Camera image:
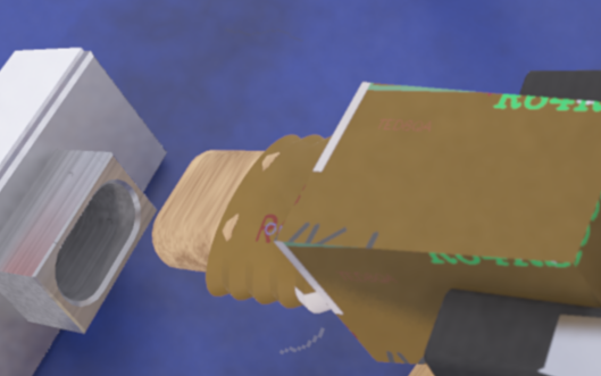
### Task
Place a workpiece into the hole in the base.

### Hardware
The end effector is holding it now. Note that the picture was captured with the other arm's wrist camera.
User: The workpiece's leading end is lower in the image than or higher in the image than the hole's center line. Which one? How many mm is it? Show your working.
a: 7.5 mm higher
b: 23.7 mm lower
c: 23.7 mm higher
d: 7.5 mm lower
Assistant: Tip at (191, 207), hole at (99, 241)
Gap along the axis ≈ 25.8 mm
Pushed straight in, it lands at (83, 197)
Its miss has a component of 41.7 px up in the image
Scale that way ≈ 5.59 px/mm
Offset = 41.7 / 5.59 = 7.5 mm
Answer: a
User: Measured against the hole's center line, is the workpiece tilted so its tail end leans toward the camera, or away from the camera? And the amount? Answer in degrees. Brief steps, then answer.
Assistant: If it were straight, the workpiece would be seen about 49° from end-on
It's seen about 42° from end-on
Its tail end leans 49 - 42 = 7° toward the camera, so its tip points away from the camera
Answer: toward, 7°
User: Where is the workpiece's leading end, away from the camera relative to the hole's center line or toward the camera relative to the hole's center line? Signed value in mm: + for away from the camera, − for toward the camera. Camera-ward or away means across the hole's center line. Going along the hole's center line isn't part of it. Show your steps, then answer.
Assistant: Tip at (191, 207), hole at (99, 241)
Gap along the axis ≈ 25.8 mm
Pushed straight in, it lands at (83, 197)
Its miss has a component of 20.9 px toward the camera
Scale that way ≈ 3.98 px/mm
Offset = 20.9 / 3.98 = 5.3 mm
Answer: -5.3
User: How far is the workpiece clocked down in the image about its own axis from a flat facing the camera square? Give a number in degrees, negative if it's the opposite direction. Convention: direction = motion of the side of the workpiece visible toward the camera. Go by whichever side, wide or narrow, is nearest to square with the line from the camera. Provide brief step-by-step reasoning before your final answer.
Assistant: Across its tip, its midline runs from (160, 257) to (220, 160)
Square to the camera, that would run from (187, 269) to (195, 146)
So it's rolled about 36° up in the image
Answer: -36
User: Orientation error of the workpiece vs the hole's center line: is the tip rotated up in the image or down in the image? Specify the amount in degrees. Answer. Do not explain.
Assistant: 0°
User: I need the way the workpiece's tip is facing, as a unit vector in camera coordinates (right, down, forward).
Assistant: [-0.63, 0.06, 0.77]
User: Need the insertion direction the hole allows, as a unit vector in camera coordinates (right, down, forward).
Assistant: [-0.72, 0.03, 0.70]
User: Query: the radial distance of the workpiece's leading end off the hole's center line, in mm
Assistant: 9.1 mm
